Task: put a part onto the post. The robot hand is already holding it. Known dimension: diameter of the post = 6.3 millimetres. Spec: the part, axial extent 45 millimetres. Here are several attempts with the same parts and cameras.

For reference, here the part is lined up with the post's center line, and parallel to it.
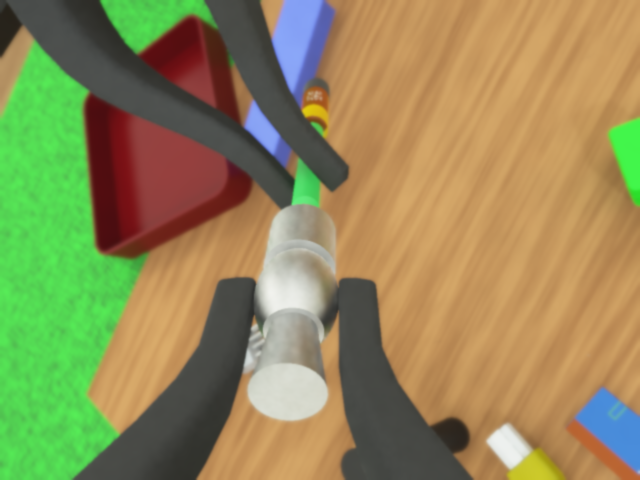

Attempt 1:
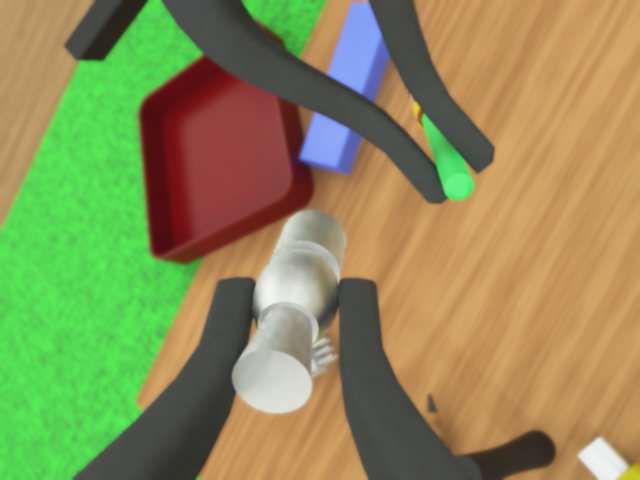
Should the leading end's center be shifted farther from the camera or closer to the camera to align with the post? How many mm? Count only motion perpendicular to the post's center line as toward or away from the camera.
4.5 mm closer
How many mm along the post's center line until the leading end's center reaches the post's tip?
6.6 mm
